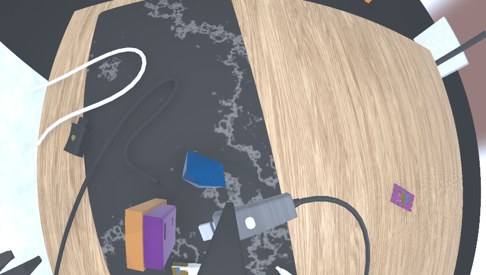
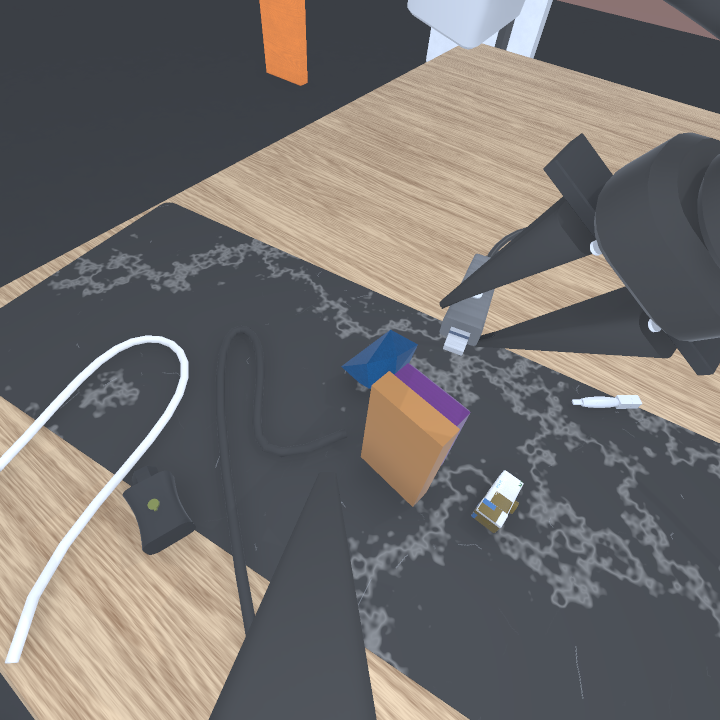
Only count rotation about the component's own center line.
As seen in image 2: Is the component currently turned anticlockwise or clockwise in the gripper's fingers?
Anticlockwise
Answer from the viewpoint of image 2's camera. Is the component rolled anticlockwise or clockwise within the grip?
Anticlockwise
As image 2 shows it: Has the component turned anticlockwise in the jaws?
Yes
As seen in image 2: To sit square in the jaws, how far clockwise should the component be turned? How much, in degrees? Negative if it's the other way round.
29.9
